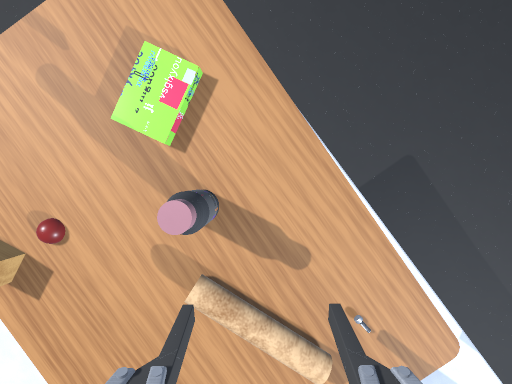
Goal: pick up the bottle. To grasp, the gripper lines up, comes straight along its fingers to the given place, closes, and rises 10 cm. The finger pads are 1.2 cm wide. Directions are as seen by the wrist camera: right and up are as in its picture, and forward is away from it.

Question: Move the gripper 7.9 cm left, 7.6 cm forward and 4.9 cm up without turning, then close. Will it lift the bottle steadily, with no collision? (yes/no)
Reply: yes

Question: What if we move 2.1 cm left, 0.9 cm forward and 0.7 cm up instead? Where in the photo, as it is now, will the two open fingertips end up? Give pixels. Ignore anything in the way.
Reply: (164, 296) and (291, 295)

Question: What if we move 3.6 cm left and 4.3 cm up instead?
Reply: (134, 241) and (268, 239)

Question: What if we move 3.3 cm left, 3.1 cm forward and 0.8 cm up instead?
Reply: (157, 283) and (269, 282)
